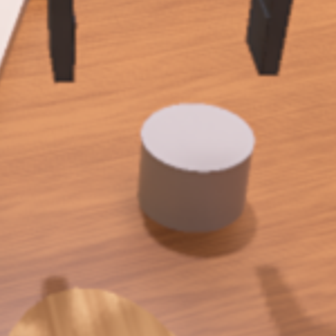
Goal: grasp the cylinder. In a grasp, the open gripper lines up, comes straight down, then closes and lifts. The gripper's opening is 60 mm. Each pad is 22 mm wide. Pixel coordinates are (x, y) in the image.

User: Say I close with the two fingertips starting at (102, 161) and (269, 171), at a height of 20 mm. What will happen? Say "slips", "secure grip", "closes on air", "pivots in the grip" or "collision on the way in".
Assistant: secure grip
